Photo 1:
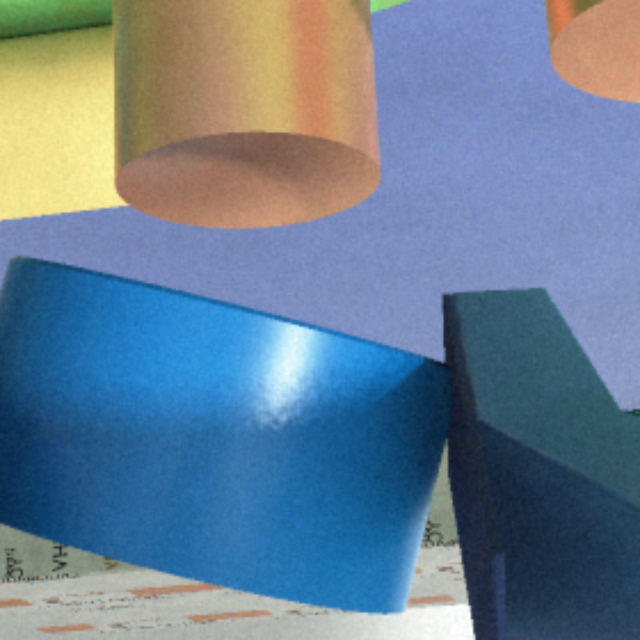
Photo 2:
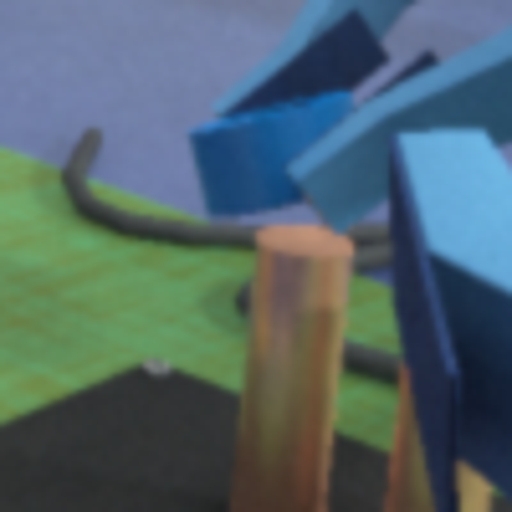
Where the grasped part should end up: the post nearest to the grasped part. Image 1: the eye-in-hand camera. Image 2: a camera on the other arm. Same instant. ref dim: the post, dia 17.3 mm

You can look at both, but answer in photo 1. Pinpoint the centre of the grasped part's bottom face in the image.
(236, 314)
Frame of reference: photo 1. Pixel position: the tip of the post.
(248, 183)
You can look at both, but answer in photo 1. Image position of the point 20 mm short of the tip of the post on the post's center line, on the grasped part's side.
(259, 489)
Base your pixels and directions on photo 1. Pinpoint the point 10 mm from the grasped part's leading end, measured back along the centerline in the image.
(198, 465)
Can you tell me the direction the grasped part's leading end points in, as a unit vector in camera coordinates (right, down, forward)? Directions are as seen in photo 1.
[0.24, -0.96, 0.12]
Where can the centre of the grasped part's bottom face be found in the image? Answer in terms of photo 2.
(289, 196)
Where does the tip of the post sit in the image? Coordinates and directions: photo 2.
(304, 240)
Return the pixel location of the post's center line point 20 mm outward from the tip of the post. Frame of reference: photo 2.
(315, 132)
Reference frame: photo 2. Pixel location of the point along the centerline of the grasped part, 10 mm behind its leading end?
(276, 141)
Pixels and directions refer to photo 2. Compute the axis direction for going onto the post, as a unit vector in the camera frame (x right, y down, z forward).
[-0.09, 0.98, 0.20]
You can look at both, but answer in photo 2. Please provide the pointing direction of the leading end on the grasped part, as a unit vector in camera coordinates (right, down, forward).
[0.23, 0.97, 0.00]
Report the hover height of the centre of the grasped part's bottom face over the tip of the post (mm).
7.8
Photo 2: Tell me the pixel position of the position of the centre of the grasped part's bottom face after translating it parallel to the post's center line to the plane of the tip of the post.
(285, 238)
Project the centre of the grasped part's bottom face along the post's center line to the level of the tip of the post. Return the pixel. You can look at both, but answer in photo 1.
(232, 201)
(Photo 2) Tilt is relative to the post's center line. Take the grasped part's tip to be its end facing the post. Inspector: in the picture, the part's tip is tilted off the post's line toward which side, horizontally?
Right
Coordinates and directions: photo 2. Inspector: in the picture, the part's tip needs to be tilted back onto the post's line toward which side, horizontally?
Left
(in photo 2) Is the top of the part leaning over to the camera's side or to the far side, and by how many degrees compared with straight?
To the far side, 11 degrees.
